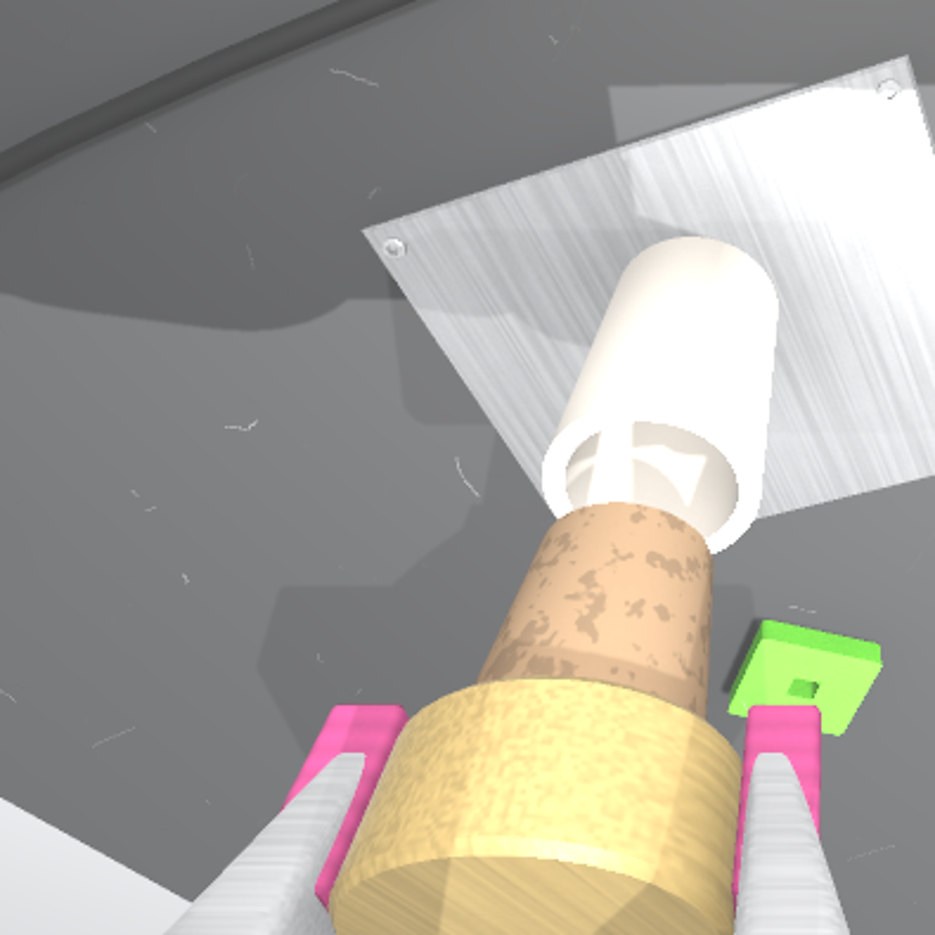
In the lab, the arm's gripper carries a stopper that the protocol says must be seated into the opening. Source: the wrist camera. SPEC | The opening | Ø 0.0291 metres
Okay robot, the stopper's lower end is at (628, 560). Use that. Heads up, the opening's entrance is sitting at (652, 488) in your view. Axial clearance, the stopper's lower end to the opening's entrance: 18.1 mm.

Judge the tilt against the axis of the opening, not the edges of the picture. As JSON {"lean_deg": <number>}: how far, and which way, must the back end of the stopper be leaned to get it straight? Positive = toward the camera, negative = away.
{"lean_deg": 3}
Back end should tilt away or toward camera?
toward
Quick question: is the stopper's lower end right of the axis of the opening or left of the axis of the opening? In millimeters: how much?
left, 0.9 mm
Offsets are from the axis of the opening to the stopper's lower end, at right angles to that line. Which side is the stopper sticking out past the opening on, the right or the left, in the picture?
left
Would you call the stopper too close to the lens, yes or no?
Yes
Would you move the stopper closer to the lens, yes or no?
No
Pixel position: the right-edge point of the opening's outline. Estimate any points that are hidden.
(736, 505)
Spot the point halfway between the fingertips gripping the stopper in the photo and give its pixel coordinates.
(582, 725)
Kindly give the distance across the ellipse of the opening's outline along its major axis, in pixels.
175 px
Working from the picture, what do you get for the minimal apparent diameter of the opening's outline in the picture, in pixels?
126 px
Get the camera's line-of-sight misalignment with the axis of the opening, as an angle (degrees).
46°
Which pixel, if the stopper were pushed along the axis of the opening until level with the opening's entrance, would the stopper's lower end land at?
(651, 470)
